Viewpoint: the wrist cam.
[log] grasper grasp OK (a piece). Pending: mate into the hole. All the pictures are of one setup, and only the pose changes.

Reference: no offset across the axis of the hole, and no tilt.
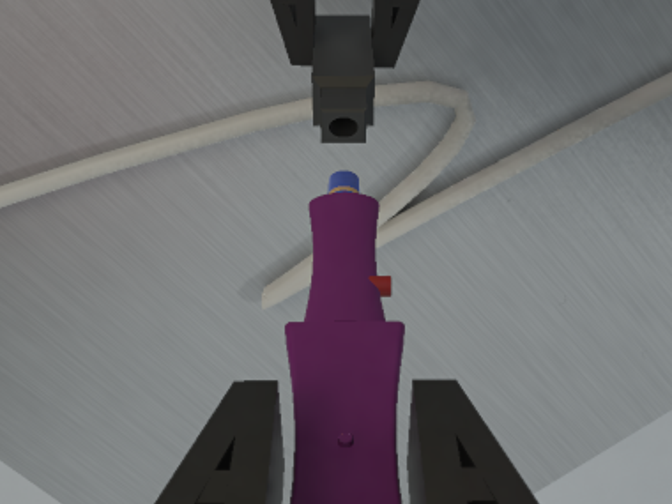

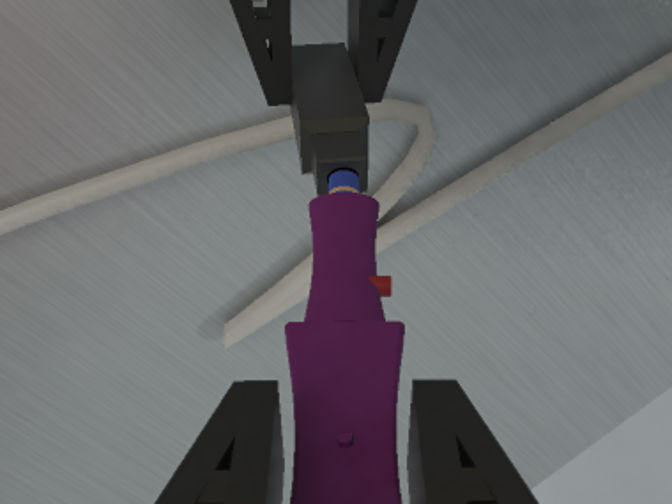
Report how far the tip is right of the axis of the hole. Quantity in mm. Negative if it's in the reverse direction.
0
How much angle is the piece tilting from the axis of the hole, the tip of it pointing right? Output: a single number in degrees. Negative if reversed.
7
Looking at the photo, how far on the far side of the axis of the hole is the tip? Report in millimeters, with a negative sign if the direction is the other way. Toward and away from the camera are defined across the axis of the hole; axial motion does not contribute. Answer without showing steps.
0
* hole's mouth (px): (342, 177)
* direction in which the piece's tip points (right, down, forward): [-0.01, -0.61, 0.79]

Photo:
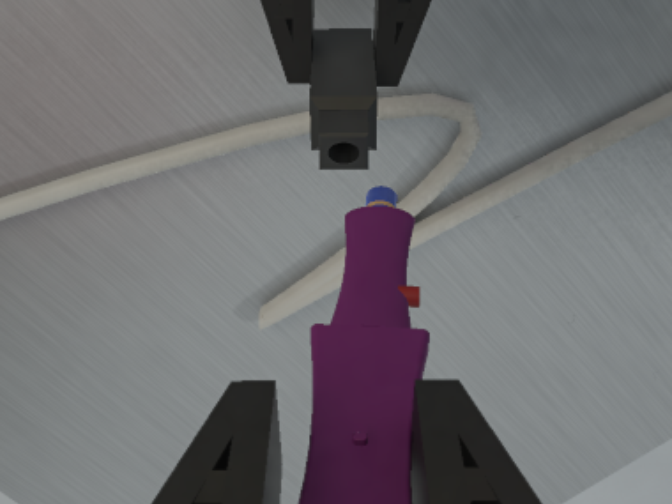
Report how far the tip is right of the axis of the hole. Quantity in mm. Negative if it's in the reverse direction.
5
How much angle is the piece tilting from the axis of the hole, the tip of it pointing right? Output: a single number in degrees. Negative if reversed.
5
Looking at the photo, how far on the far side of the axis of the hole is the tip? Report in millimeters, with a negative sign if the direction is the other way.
4
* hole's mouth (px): (343, 153)
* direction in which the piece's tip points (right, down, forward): [0.08, -0.56, 0.82]

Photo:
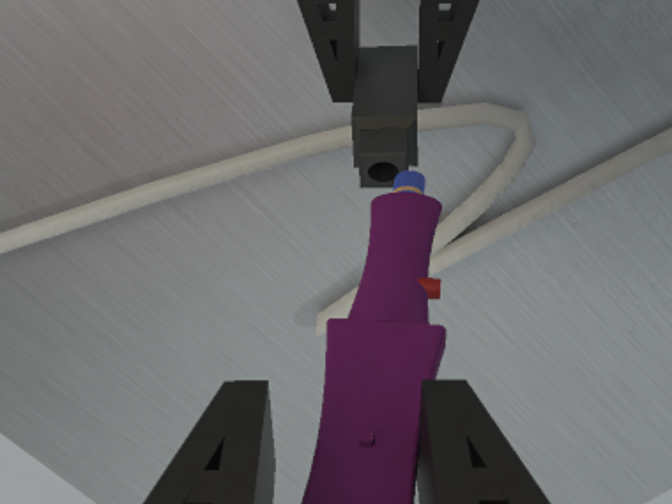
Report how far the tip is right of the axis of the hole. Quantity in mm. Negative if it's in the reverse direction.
4
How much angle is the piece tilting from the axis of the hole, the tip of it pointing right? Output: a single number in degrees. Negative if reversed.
5
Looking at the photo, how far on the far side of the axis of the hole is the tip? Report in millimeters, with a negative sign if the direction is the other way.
-3
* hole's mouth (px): (383, 172)
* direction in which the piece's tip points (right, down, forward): [0.14, -0.61, 0.78]

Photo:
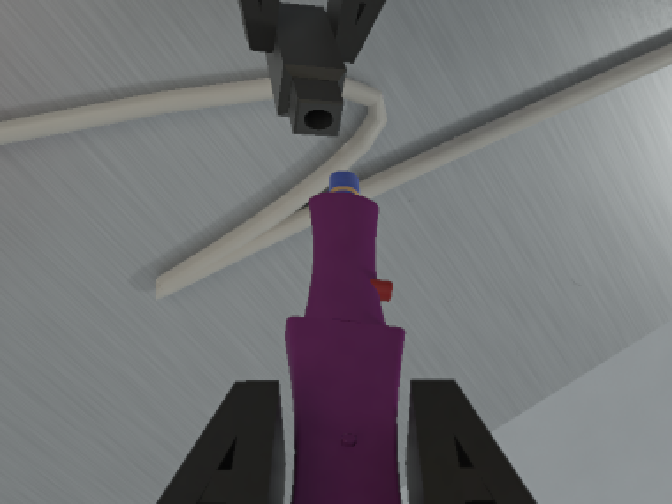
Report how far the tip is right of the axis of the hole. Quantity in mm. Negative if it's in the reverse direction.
1
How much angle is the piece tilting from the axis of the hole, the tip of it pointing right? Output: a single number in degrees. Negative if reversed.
8
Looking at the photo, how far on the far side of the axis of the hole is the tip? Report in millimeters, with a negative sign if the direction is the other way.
2
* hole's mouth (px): (318, 119)
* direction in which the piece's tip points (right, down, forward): [-0.01, -0.61, 0.79]

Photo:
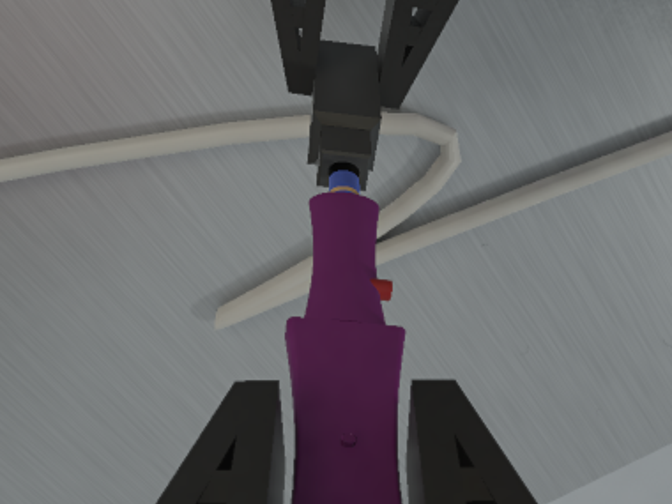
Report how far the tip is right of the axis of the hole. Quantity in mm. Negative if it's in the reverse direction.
0
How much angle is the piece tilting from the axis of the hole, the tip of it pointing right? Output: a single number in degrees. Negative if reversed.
0
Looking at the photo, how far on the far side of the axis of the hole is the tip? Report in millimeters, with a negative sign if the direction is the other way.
0
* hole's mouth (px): (343, 172)
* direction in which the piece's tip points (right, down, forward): [-0.01, -0.61, 0.79]

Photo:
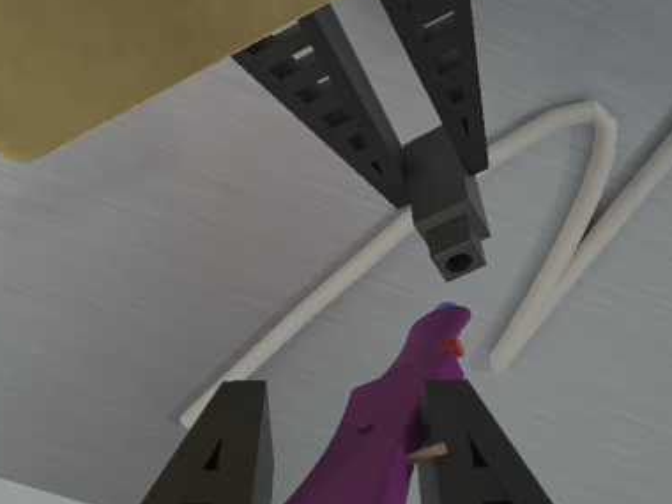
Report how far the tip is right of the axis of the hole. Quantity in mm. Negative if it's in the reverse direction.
-3
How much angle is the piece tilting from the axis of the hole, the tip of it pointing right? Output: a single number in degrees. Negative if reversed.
9
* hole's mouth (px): (458, 263)
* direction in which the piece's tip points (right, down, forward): [0.25, -0.19, 0.95]

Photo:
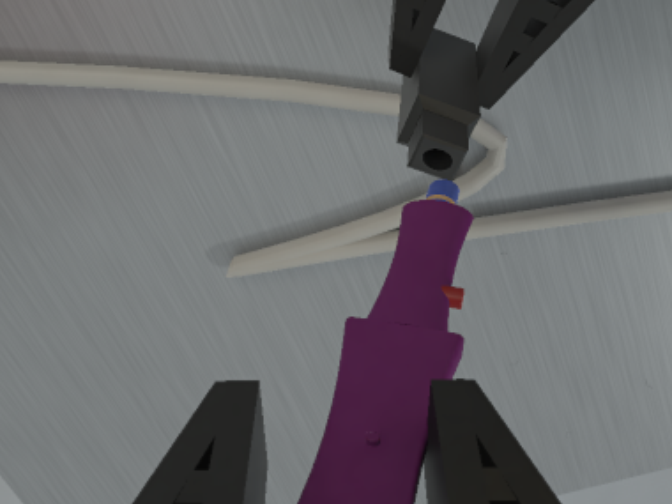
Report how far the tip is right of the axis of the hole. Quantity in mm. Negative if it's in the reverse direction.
1
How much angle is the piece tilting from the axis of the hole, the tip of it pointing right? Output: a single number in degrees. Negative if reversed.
8
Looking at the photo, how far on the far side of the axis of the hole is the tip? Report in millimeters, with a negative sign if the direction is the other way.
0
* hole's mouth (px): (437, 159)
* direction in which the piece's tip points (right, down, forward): [0.23, -0.58, 0.78]
